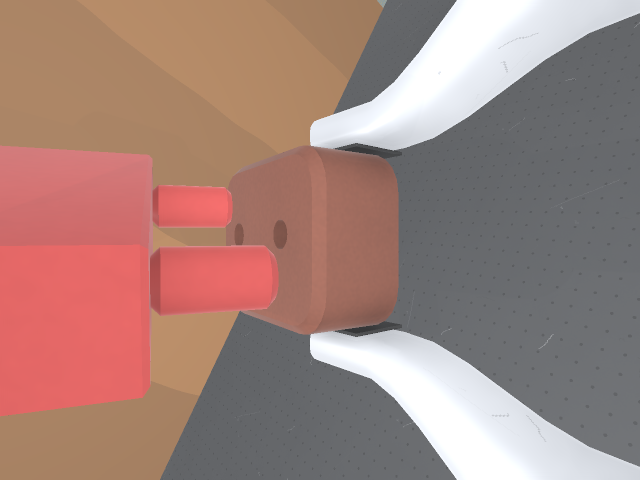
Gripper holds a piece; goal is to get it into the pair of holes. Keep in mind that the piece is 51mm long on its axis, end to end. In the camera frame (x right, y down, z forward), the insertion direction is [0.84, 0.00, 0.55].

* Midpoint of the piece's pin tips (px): [246, 234]
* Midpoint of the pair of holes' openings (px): [257, 234]
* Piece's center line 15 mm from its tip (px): [61, 234]
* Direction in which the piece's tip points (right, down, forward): [0.93, -0.01, 0.36]
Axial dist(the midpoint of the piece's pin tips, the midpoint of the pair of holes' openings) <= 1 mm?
No
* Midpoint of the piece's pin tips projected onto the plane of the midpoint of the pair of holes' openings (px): [407, 235]
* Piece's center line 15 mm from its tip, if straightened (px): [57, 233]
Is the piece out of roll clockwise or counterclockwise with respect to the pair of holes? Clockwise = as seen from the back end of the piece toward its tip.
Clockwise
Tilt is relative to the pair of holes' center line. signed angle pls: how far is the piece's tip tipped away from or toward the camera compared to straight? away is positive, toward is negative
-12°
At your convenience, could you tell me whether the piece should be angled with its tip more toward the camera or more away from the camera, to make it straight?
Away
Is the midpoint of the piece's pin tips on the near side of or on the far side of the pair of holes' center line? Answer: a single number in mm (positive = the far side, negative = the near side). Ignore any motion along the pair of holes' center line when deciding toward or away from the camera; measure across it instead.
-42.9
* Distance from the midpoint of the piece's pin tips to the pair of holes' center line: 42.9 mm
